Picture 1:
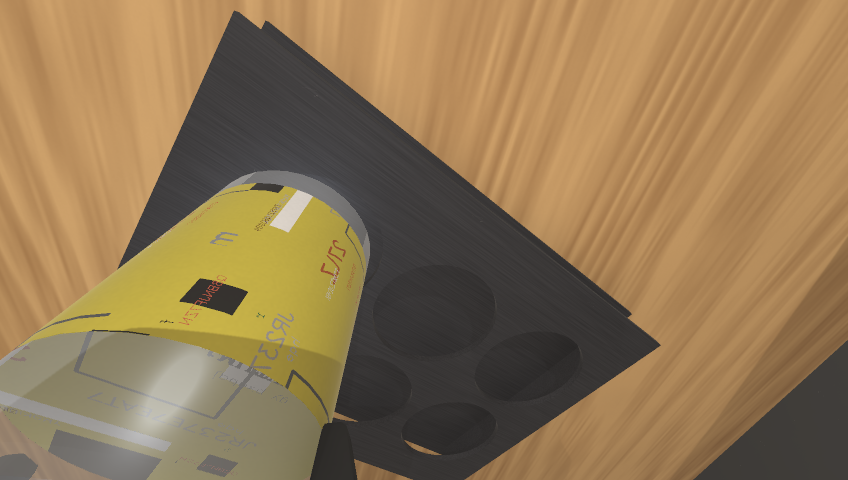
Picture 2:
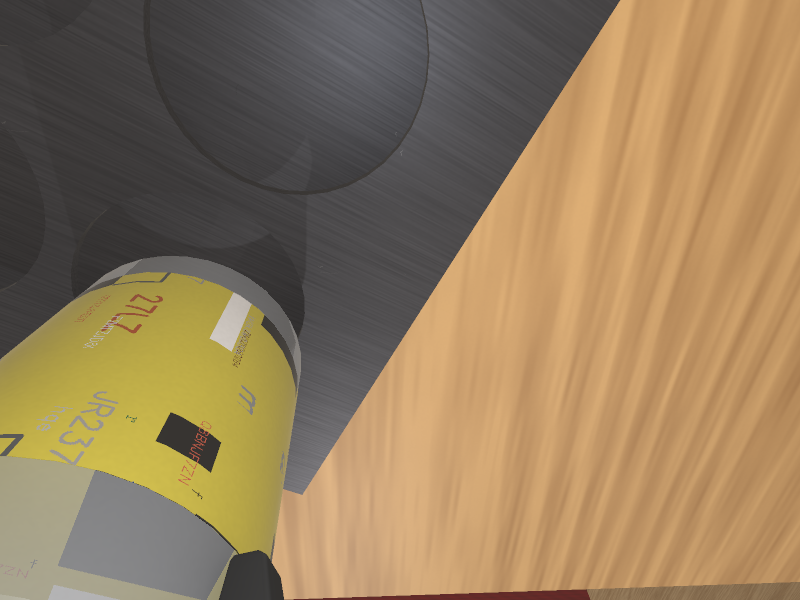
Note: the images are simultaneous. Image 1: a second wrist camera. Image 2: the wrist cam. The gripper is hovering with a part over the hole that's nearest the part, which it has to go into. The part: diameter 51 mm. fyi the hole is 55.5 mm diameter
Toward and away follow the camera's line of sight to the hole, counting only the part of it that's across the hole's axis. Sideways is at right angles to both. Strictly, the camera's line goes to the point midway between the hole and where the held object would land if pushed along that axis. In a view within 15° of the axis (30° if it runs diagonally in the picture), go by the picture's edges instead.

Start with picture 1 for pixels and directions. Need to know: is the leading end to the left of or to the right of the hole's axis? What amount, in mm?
Left, 5.1 mm
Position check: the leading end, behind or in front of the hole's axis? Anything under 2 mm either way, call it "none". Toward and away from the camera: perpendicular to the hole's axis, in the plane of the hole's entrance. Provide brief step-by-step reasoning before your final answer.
Picture 1: leading end at [294, 241], hole at [309, 244]
Picture 2: leading end at [191, 356], hole at [191, 302]
Let g be the gap along the axis, d the offset away from picture 1's camera, and s the offset to the right in picture 1
s ≈ -5.1 mm
In picture 1 it looks 1.2 mm out along the axis: 0.54 g + 0.84 d + 0.03 s = 1.2
In picture 2 it looks 11.0 mm out along the axis: 0.56 g - 0.81 d + 0.2 s = 11.0
Solving: g = 12.3 mm, d = -6.3 mm
So: In front
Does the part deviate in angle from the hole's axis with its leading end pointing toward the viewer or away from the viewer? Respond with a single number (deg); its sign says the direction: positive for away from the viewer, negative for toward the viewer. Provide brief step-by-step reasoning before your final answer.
If it were straight, the part would be seen about 33° from end-on
It's seen about 38° from end-on
Its tail end leans 38 - 33 = 5° away from the viewer, so its leading end points toward the viewer
So: -5
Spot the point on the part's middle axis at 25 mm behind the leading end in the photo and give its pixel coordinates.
[263, 291]
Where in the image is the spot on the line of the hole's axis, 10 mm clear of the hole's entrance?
[302, 258]
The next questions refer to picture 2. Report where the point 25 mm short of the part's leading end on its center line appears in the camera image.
[153, 424]
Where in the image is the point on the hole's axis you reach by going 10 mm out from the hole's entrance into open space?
[178, 322]
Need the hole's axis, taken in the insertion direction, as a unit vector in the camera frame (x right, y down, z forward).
[-0.06, -0.47, 0.88]
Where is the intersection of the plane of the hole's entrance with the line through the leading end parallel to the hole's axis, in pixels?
[206, 328]
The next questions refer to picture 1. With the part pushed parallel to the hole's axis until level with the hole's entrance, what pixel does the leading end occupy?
[304, 225]
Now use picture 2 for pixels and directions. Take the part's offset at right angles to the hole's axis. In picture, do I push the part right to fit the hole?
No
